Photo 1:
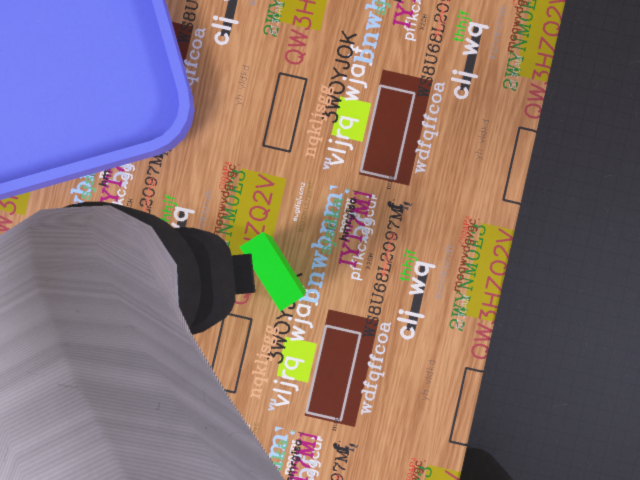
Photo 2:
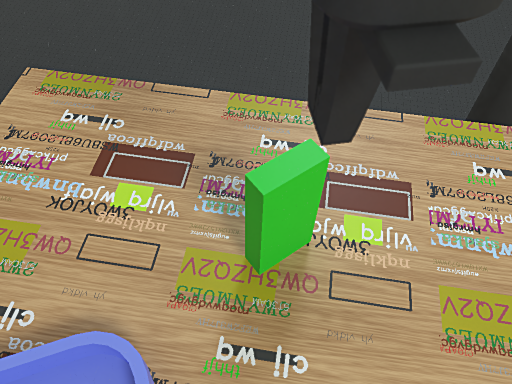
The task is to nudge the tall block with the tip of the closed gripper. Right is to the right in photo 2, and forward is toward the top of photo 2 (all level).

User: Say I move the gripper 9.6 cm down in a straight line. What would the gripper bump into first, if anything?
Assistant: Nothing
